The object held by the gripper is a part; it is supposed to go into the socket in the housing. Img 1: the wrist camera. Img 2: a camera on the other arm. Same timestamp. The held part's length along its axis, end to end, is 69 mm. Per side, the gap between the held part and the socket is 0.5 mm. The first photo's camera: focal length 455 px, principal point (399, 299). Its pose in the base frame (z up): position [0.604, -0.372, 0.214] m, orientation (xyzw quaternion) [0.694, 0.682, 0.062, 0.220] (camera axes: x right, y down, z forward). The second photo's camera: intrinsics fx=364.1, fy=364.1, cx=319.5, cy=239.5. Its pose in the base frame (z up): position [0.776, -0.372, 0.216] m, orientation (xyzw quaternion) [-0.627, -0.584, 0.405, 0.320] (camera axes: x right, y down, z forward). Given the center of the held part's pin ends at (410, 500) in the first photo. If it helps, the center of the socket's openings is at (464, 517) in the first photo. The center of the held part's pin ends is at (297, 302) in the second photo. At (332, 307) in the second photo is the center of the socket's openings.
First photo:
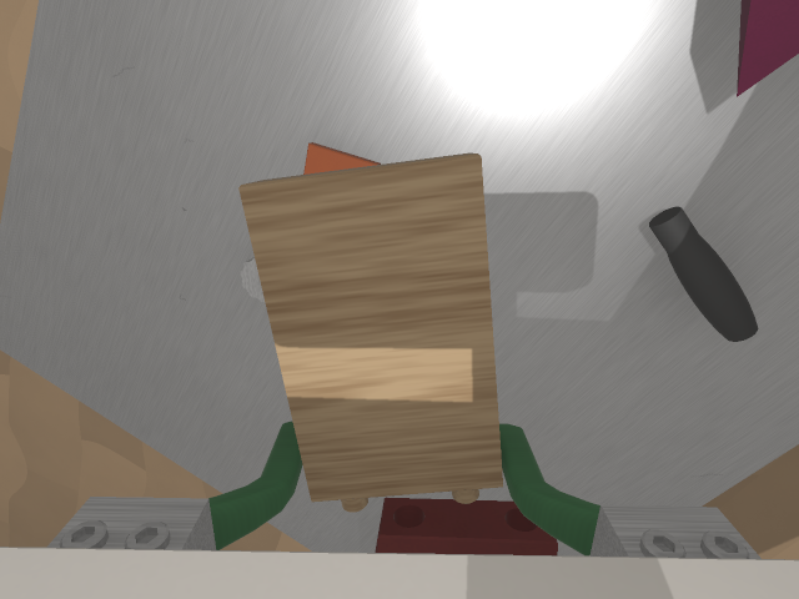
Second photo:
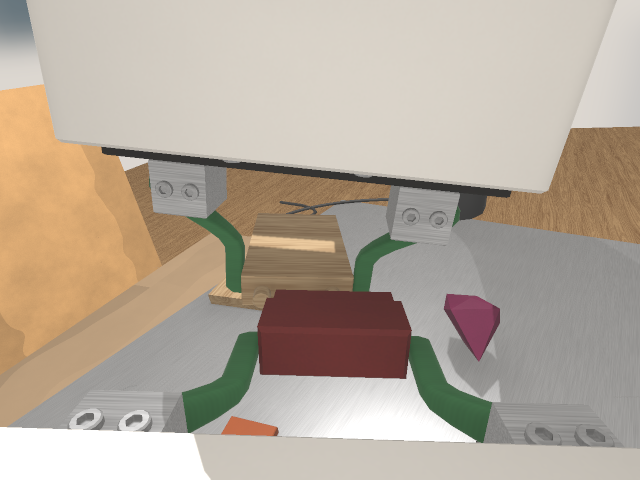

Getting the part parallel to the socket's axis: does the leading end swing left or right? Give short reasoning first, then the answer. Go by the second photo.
Leading end at (297, 302)
50 mm back along its center line: (297, 239)
If it were straight, that would be at (307, 247)
The difference has a component of 10.5 px left
At about 2.21 px/mm, that's 10.5 / 2.21 = 4.8 mm
Its rear end leans asin(4.8 / 50) = 6° that way, so its leading end points right
=> left
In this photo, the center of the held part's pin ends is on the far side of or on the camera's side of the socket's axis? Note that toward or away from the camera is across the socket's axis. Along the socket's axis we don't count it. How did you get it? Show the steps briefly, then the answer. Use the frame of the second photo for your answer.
The second photo: leading end at (297, 302), socket at (332, 307)
The first photo: leading end at (410, 500), socket at (464, 517)
Let g be the gap along the axis, d the offset away from the second photo's camera, and s the offset to the right in the second photo
s ≈ -11.4 mm
In the second photo it looks 1.6 mm out along the axis: 0.51 g - 0.86 d - 0.08 s = 1.6
In the first photo it looks 2.6 mm out along the axis: 0.76 g + 0.64 d + 0.08 s = 2.6
Solving: g = 3.5 mm, d = 1.3 mm
=> far side
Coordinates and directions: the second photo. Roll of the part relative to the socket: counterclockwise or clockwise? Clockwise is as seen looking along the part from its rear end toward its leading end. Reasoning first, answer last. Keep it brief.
Across its leading end, its midline runs from (252, 302) to (341, 302)
Matched to the socket, that would run from (252, 303) to (342, 301)
So it's rolled about 2° counterclockwise
=> counterclockwise
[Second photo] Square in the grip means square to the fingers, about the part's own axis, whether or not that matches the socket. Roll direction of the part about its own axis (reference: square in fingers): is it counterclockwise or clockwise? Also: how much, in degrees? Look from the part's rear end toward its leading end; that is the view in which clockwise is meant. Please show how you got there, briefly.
Across its leading end, its midline runs from (252, 302) to (341, 302)
Square in the fingers, that would run from (252, 300) to (341, 304)
So it's rolled about 2° clockwise
=> clockwise, 2°
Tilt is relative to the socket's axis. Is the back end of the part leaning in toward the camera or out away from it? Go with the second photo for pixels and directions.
toward
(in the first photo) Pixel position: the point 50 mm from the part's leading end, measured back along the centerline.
(377, 275)
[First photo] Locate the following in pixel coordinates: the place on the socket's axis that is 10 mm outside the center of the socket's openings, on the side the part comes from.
(465, 476)
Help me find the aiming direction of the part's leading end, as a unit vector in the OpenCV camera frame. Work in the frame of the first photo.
[0.13, 0.94, 0.31]
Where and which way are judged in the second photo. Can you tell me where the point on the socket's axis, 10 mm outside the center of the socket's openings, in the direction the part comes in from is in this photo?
(332, 292)
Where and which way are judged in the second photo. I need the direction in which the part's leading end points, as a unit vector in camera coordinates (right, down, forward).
[0.06, 0.41, -0.91]
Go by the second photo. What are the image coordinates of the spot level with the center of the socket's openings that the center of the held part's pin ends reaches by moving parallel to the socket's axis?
(296, 308)
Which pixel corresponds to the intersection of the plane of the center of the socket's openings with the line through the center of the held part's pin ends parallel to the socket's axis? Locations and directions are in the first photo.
(410, 514)
